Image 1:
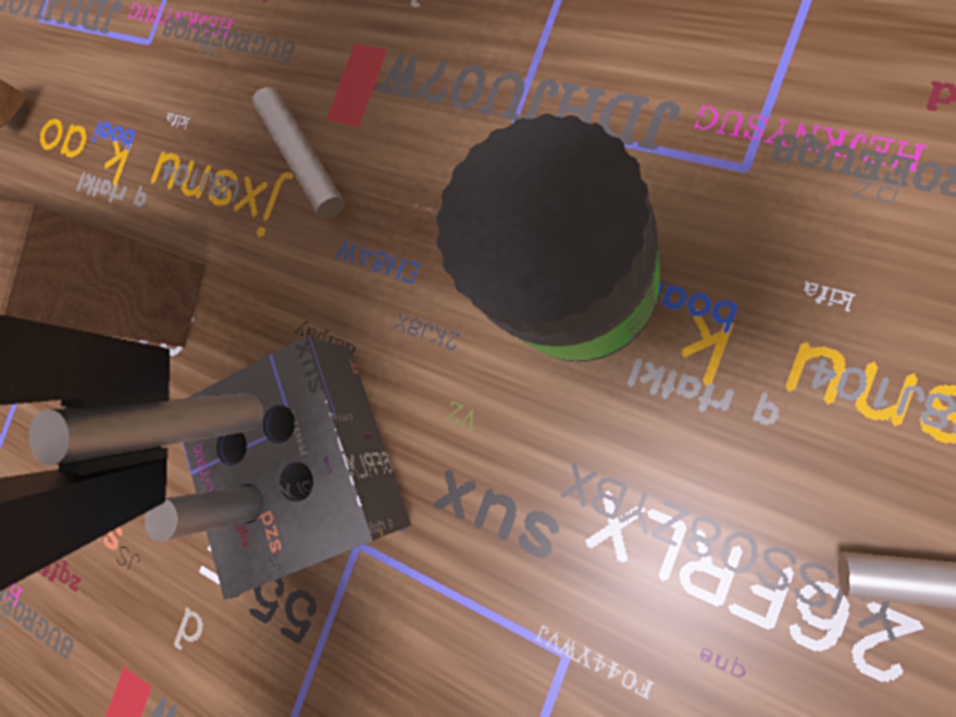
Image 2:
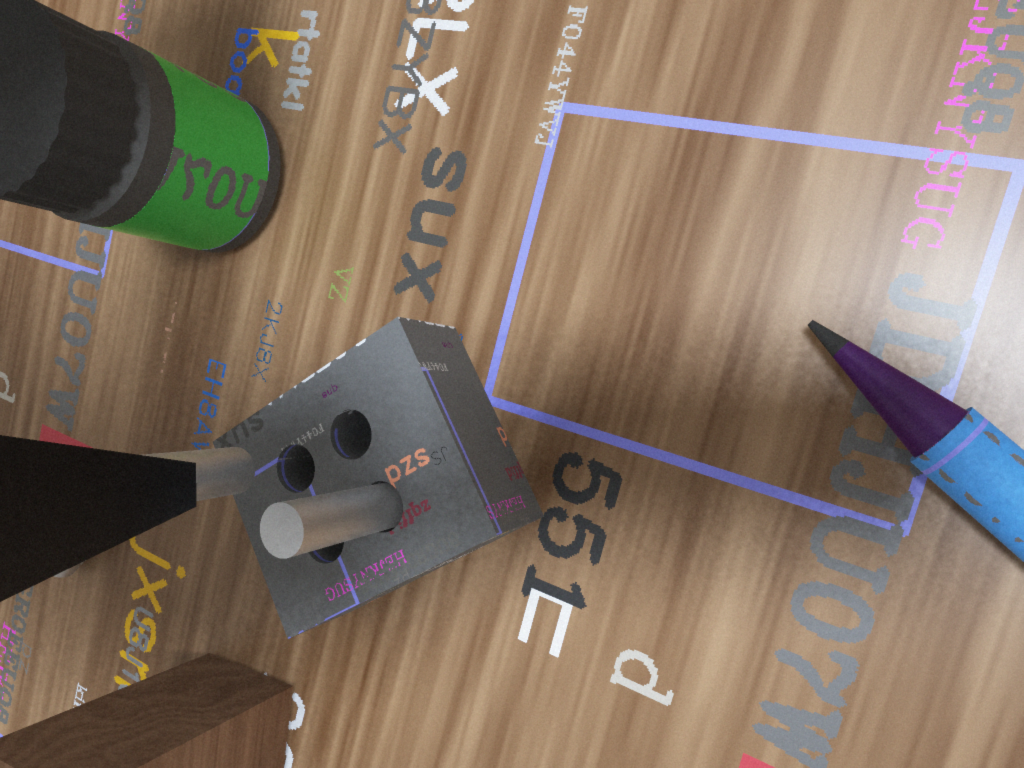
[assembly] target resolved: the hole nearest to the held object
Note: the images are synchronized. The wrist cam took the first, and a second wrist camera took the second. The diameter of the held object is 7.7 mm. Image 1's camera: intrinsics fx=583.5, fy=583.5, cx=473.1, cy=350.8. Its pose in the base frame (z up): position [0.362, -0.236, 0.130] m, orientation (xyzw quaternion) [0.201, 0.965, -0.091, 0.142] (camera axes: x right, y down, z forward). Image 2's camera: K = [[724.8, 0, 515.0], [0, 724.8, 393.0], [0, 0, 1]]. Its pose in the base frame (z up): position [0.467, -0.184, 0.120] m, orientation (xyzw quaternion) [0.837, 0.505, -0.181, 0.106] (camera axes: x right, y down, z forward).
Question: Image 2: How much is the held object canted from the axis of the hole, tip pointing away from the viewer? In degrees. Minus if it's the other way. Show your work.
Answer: Tip at (235, 470)
10 mm back along its center line: (190, 476)
If it were straight, that would be at (184, 476)
The difference has a component of 5.1 px toward the viewer
At about 4.82 px/mm, that's 5.1 / 4.82 = 1.1 mm
Its rear end leans asin(1.1 / 10) = 6° that way, so its tip points away from the viewer
So: 6
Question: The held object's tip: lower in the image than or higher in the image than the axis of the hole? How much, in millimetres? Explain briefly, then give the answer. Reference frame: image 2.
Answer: Tip at (235, 470), hole at (295, 468)
Gap along the axis ≈ 11.5 mm
Pushed straight in, it lands at (284, 464)
Its miss has a component of 5.4 px toward the top of the picture
Scale that way ≈ 5.66 px/mm
Offset = 5.4 / 5.66 = 1.0 mm
So: Higher, 1.0 mm
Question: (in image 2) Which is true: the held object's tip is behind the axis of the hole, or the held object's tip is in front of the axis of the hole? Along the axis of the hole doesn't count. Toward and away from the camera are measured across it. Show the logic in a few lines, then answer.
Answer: Image 2: tip at (235, 470), hole at (295, 468)
Image 1: tip at (247, 412), hole at (278, 423)
Let g be the gap along the axis, d the offset away from image 2's camera, and s the offset downward in image 2
s ≈ -0.9 mm
In image 2 it looks 9.3 mm out along the axis: 0.66 g + 0.75 d = 9.3
In image 1 it looks -2.4 mm across the axis (down is positive): -1.0 d + 0.05 s = -2.4
Solving: g = 11.4 mm, d = 2.4 mm
So: Behind
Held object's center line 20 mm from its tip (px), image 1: (167, 422)
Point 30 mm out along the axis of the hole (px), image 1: (170, 423)
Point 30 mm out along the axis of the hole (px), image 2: (146, 487)
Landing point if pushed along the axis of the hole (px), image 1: (282, 413)
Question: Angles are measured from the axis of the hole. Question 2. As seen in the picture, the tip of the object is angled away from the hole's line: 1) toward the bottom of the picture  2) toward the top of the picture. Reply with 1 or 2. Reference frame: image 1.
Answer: 2
